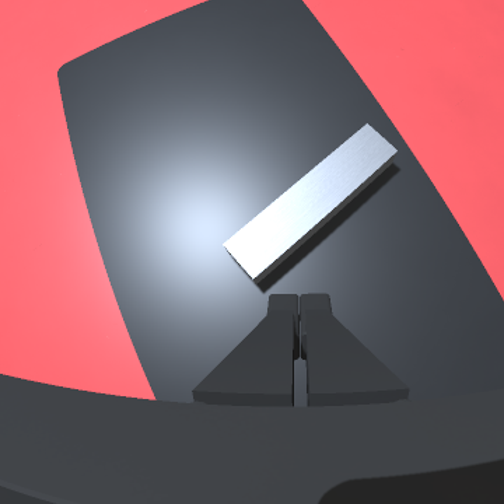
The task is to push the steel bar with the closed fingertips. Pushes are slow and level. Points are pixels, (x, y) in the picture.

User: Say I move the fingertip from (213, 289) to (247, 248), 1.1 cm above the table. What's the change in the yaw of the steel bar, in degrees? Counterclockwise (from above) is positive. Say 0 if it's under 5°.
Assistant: 0
